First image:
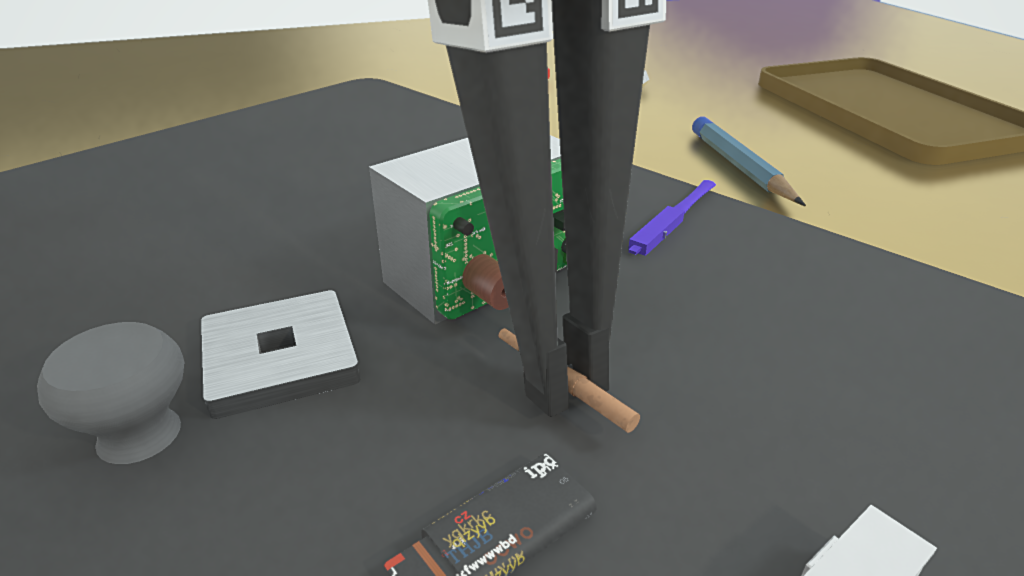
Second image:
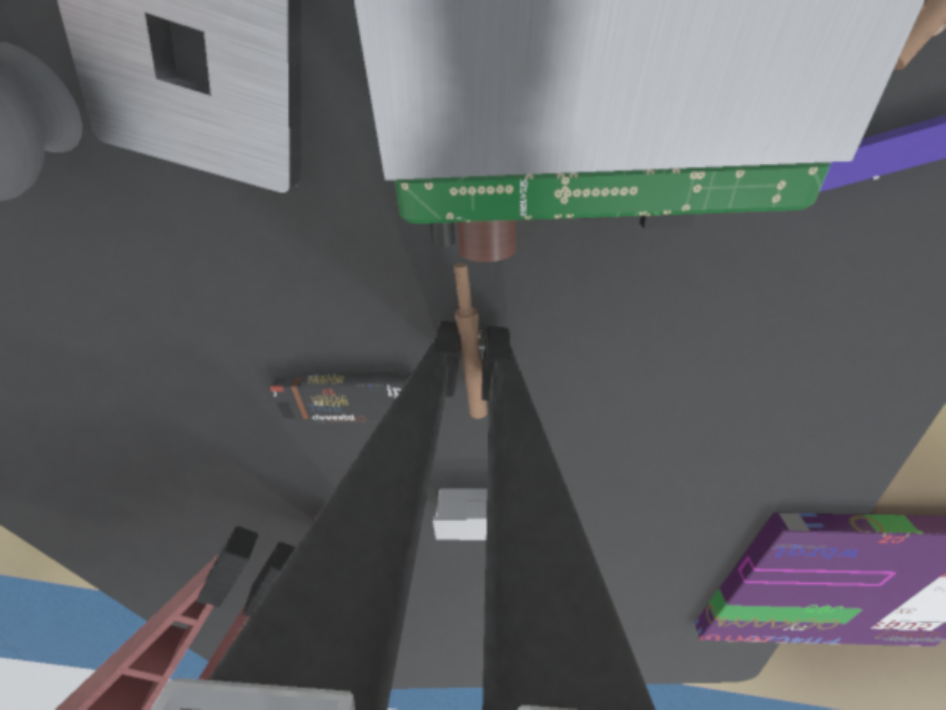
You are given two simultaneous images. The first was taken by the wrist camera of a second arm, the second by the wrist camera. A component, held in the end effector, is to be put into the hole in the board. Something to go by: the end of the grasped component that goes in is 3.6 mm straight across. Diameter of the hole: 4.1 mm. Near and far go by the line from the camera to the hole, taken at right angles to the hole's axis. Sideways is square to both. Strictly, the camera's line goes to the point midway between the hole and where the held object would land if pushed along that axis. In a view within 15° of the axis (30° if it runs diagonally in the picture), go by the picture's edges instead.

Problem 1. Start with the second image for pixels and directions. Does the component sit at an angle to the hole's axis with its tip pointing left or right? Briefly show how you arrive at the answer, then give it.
Tip at [460, 265]
50 mm back along its center line: [477, 401]
If it were straight, that would be at [471, 401]
The difference has a component of 6.2 px right
At about 2.85 px/mm, that's 6.2 / 2.85 = 2.2 mm
Its rear end leans asin(2.2 / 50) = 3° that way, so its tip points left
=> left

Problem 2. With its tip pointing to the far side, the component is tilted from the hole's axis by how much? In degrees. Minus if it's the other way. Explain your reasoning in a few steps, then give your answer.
Tip at [460, 265]
50 mm back along its center line: [477, 401]
If it were straight, that would be at [471, 401]
The difference has a component of 0.2 px to the near side
At about 1.88 px/mm, that's 0.2 / 1.88 = 0.1 mm
Its rear end leans asin(0.1 / 50) = 0° that way
=> 0

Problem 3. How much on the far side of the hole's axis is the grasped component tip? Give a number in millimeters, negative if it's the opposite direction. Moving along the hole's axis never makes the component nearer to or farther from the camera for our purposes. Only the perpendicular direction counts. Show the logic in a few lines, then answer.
The second image: tip at [460, 265], hole at [487, 250]
The first image: tip at [502, 333], hole at [506, 291]
Let g be the gap along the axis, d the offset away from the second image's camera, and s the offset to the right in the second image
s ≈ -7.2 mm
In the second image it looks 3.6 mm out along the axis: 0.94 g - 0.35 d - 0.01 s = 3.6
In the first image it looks 12.2 mm across the axis (down is positive): 0.73 d - 0.68 s = 12.2
Solving: g = 7.5 mm, d = 10.0 mm
=> 10.0

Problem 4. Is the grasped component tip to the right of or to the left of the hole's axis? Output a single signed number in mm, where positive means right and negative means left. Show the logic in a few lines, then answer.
Tip at [460, 265], hole at [487, 250]
Gap along the axis ≈ 7.5 mm
Pushed straight in, it lands at [458, 238]
Its miss has a component of 28.2 px left
Scale that way ≈ 3.91 px/mm
Offset = 28.2 / 3.91 = 7.2 mm
=> -7.2
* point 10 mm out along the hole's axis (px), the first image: [525, 304]
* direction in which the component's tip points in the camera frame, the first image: [-0.67, -0.42, 0.61]
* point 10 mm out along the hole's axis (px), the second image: [488, 288]
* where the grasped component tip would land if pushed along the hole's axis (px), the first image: [488, 322]
